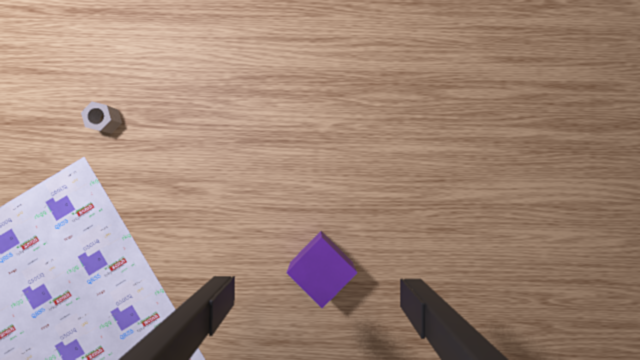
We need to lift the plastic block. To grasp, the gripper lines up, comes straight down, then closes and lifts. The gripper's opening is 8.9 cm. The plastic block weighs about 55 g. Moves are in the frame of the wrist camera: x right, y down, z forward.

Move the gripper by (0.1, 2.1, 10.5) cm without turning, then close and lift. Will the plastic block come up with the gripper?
Yes.
